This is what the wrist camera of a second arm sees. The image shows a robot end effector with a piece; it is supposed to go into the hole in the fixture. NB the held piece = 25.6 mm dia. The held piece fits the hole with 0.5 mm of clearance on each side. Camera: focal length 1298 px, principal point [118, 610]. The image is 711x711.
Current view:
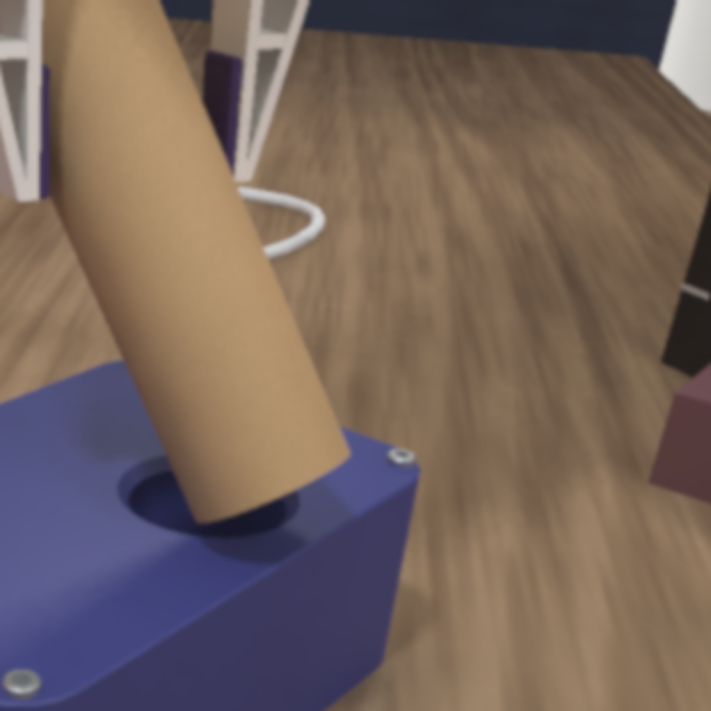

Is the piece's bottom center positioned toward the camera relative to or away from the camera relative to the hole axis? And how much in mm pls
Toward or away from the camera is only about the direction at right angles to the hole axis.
14.1 mm toward

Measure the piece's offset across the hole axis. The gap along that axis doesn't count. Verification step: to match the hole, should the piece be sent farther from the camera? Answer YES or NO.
YES

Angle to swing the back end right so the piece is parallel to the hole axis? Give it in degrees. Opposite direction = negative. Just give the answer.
30

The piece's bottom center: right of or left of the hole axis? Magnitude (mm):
10.0 mm right

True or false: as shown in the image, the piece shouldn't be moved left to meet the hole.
False

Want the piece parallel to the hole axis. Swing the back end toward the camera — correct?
Yes

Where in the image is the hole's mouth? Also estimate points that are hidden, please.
[208, 493]

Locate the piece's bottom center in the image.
[272, 486]

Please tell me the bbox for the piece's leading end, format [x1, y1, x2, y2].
[196, 451, 350, 522]

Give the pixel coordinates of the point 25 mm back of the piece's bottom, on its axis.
[206, 335]

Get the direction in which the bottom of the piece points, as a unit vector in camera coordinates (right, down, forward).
[0.42, 0.89, 0.17]

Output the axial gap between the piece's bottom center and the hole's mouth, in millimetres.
9.4

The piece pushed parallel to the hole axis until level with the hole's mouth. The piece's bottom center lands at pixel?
[265, 540]
